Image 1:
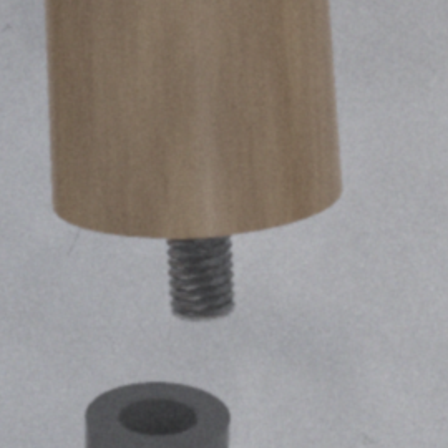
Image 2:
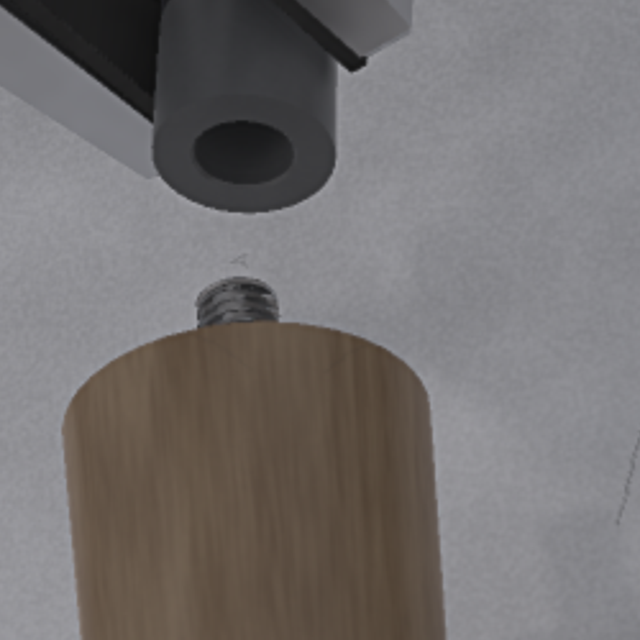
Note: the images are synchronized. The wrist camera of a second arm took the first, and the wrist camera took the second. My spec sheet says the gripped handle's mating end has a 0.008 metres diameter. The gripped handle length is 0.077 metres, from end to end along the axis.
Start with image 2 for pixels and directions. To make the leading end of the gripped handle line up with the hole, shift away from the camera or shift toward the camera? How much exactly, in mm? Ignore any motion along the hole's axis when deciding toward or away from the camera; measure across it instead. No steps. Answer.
7.5 mm toward
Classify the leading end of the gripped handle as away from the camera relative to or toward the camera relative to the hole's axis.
Away
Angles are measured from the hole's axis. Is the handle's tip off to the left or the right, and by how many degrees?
The left, 6°
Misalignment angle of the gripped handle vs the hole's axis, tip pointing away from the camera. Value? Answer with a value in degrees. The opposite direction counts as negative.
0
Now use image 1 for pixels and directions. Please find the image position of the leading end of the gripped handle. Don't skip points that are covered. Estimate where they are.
x=202, y=311
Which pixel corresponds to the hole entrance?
x=157, y=414
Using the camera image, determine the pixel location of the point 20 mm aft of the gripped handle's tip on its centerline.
x=194, y=148
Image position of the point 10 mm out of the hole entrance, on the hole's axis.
x=158, y=339
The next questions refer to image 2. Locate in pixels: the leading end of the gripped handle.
x=236, y=299
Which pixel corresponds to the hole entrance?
x=244, y=155
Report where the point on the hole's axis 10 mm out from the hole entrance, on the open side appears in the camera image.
x=240, y=240
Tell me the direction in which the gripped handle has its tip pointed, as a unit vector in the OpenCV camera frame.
[-0.08, -0.85, 0.51]
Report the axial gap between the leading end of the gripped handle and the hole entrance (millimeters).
11.3
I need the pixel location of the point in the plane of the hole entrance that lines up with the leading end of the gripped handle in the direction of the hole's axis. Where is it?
x=240, y=205
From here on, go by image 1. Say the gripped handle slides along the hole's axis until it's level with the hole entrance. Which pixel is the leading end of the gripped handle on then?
x=200, y=394
